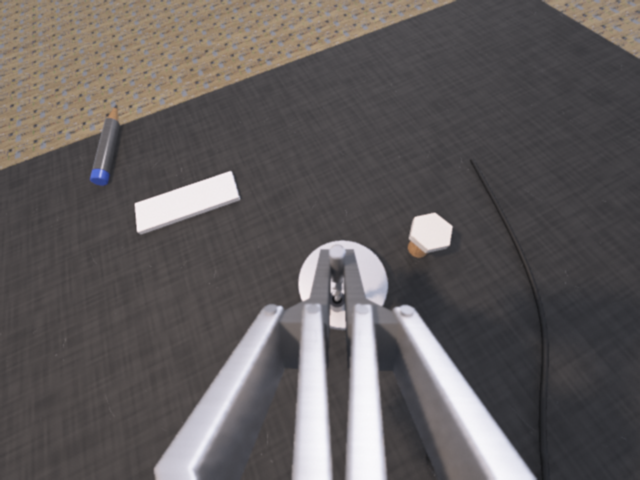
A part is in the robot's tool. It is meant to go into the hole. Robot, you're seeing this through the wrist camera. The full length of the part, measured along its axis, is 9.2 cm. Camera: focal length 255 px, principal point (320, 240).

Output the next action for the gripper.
It's lined up and straight, so push it straight in.
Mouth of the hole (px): (337, 298)
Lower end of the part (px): (337, 296)
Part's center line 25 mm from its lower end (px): (337, 288)
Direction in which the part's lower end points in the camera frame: [0.06, 0.42, 0.91]
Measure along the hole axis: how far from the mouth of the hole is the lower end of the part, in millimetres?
Hard to tell from nearly end-on: roughly 0 to 18 mm. A look from the side would help.
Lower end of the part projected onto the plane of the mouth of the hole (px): (337, 299)
